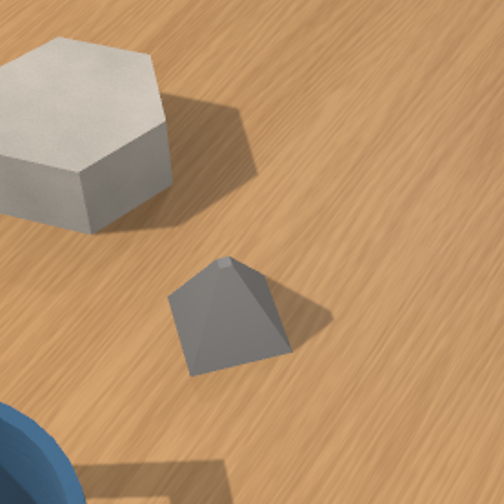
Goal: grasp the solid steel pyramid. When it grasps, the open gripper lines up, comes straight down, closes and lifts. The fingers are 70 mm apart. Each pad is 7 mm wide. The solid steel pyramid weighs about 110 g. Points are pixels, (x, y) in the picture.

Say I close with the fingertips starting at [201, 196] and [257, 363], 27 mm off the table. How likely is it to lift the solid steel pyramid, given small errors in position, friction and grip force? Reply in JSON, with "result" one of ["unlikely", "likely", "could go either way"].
{"result": "could go either way"}
